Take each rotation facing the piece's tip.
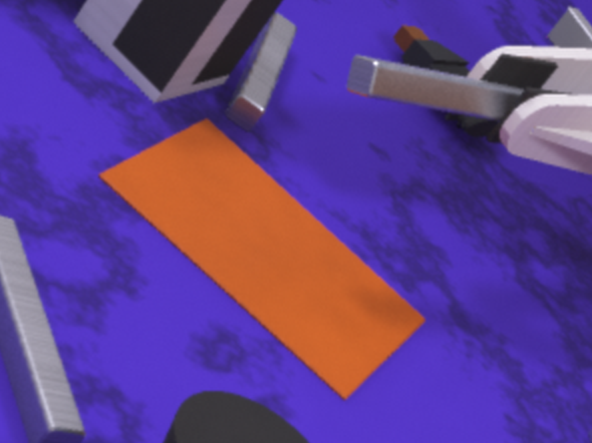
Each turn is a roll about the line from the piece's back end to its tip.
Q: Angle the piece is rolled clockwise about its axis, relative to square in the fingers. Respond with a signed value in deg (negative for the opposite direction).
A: -31
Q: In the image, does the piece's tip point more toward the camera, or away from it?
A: toward
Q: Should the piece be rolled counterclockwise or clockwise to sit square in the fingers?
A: clockwise
